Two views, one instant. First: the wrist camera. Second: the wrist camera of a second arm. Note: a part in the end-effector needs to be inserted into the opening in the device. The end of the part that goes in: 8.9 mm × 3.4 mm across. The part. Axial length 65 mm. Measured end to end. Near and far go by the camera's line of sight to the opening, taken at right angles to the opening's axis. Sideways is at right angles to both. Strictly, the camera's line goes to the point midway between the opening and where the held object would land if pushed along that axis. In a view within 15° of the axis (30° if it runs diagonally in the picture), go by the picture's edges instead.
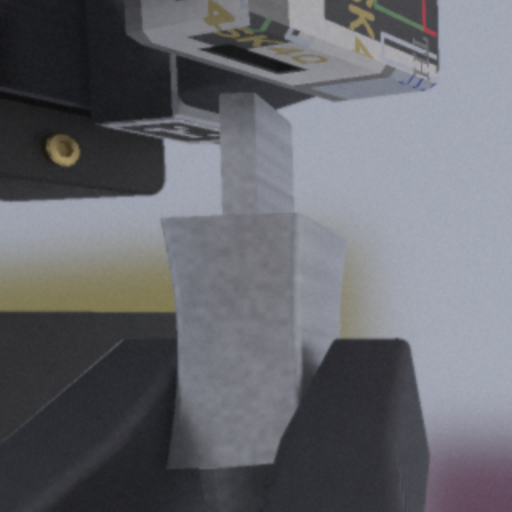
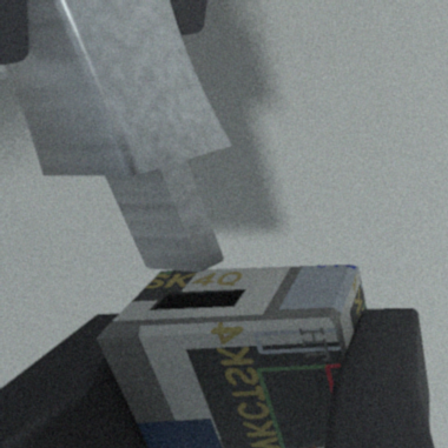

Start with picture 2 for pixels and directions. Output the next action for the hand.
Tilt the part's rear end 3 deg to the right and 7 deg toward the viewer, pivoting on its leading end. Turn it 25 deg anticlockwise, as seen from its rear end. Then slide it straight in.
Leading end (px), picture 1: [257, 108]
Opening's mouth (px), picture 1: [255, 60]
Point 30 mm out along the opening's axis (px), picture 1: [269, 349]
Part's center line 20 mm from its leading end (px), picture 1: [262, 299]
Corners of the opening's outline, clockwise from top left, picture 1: [200, 49], [230, 44], [306, 69], [278, 74]
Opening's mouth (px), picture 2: [198, 299]
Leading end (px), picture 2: [185, 264]
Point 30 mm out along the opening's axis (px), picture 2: [106, 40]
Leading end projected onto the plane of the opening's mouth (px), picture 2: [198, 299]
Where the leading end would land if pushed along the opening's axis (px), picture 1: [254, 60]
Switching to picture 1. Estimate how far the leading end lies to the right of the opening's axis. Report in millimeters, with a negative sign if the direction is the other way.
-0.1
